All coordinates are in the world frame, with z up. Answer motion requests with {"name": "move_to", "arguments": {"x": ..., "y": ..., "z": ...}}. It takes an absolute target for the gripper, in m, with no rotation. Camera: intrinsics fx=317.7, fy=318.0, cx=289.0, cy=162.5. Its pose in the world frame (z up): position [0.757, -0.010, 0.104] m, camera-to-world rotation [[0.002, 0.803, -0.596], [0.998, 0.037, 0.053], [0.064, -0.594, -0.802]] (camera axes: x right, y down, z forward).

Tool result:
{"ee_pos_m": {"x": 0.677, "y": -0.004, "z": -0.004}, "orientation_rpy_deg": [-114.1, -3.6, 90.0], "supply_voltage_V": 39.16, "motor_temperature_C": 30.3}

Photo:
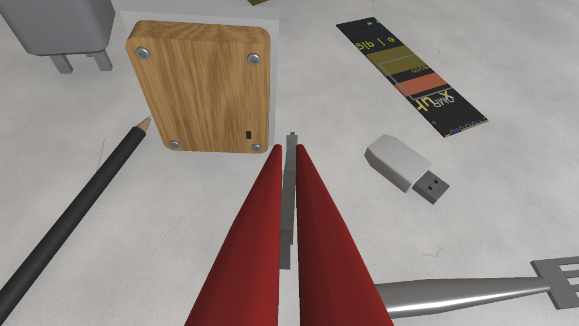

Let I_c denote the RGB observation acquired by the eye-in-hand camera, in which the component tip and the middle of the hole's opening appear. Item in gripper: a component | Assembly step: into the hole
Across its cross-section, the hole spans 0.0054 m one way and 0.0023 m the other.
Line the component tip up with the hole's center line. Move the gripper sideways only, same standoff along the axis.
{"name": "move_to", "arguments": {"x": 0.677, "y": -0.023, "z": -0.006}}

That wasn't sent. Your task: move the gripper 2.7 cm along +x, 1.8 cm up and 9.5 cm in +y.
{"name": "move_to", "arguments": {"x": 0.704, "y": 0.091, "z": 0.014}}
